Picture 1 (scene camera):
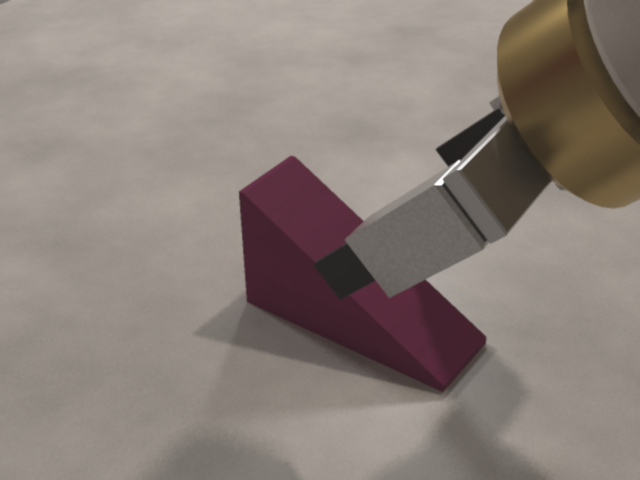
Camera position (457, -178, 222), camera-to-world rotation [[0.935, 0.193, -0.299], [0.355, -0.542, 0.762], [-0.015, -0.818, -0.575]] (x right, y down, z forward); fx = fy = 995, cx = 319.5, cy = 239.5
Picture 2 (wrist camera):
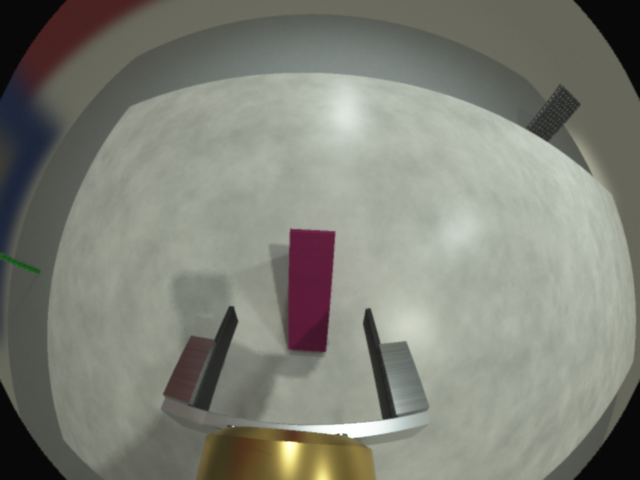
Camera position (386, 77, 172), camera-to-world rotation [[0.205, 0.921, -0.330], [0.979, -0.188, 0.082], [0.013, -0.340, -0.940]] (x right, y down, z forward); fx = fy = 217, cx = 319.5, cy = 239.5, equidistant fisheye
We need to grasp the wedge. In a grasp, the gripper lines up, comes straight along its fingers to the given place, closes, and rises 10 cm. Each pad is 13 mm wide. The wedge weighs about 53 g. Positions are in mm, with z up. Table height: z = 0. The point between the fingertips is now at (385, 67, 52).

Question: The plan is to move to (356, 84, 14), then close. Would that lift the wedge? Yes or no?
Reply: Yes
